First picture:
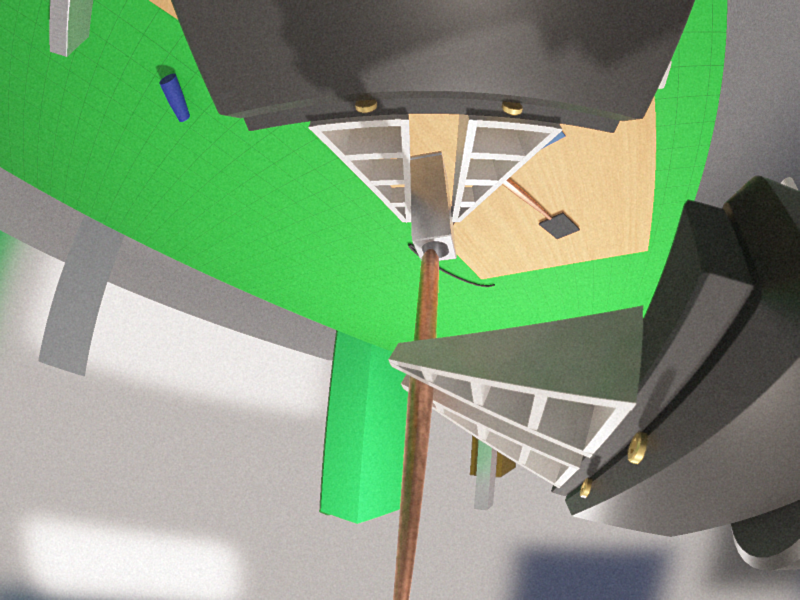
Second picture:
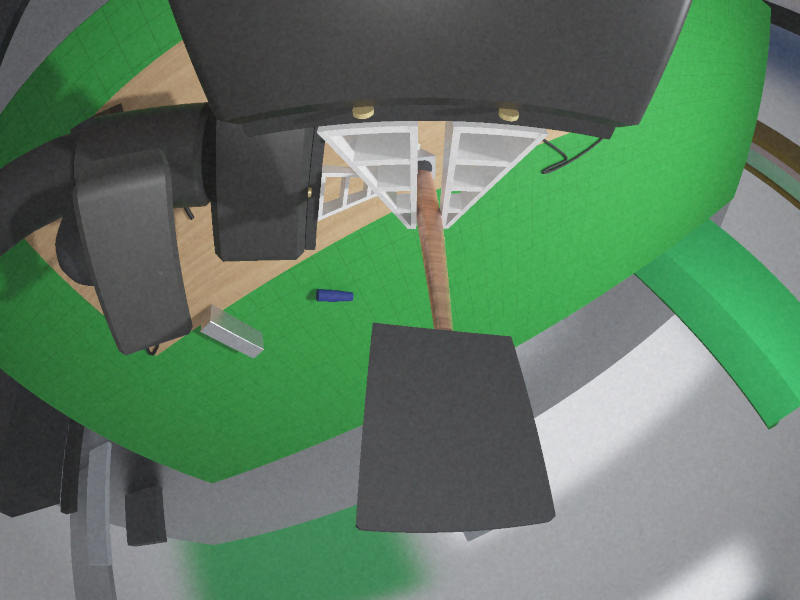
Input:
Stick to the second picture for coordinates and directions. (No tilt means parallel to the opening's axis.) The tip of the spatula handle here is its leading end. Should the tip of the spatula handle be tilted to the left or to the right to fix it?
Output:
The tip should be tilted to the left.
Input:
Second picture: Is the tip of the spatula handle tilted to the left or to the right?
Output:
The tip is tilted to the right.
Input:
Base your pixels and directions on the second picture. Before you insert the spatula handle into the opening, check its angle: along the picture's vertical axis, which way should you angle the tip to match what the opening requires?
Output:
Down
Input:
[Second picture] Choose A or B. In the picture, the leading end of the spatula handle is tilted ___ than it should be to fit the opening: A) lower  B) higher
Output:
B
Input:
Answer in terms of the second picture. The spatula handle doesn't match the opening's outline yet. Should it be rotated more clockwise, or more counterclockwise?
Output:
It should be rotated more counterclockwise.
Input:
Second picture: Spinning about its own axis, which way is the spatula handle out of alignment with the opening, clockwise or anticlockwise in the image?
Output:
It's out clockwise.
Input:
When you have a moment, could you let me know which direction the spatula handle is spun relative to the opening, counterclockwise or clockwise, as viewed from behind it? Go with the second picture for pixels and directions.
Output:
Clockwise
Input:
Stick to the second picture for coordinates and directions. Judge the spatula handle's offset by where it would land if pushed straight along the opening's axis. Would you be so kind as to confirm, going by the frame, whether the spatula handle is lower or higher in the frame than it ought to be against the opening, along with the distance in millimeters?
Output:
Lower, 2 mm
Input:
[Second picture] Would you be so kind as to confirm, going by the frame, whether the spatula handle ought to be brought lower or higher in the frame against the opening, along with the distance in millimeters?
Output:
Higher, 2 mm
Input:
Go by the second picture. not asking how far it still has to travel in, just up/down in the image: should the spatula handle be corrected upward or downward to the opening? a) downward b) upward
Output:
b
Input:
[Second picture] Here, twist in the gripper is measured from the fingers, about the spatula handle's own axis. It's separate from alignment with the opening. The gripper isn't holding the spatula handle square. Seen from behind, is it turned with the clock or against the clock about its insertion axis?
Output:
It's turned with the clock.
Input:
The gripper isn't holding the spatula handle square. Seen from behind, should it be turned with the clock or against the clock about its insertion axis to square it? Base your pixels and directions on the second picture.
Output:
It should be turned against the clock.
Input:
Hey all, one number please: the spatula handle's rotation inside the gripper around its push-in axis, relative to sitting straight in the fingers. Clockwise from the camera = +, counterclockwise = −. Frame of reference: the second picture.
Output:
10°
